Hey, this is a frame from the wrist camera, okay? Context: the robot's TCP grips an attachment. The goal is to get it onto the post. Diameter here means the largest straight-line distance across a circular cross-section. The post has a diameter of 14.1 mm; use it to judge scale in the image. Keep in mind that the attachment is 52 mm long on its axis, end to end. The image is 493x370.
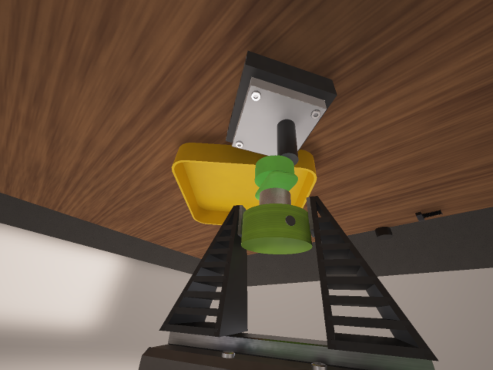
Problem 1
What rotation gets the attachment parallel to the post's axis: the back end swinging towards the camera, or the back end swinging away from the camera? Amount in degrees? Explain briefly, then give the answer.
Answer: Leading end at (274, 166)
50 mm back along its center line: (275, 242)
If it were straight, that would be at (274, 239)
The difference has a component of 3.5 px away from the camera
At about 0.69 px/mm, that's 3.5 / 0.69 = 5.1 mm
Its back end leans asin(5.1 / 50) = 6° that way, so its leading end points towards the camera
=> towards, 6°
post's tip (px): (287, 160)
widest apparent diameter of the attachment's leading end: 39 px
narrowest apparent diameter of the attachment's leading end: 22 px
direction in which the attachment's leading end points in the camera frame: [0.05, -0.87, 0.50]
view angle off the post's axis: 48°
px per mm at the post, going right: 1.5
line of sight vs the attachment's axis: 55°
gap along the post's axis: 6.3 mm
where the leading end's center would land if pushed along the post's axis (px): (274, 159)
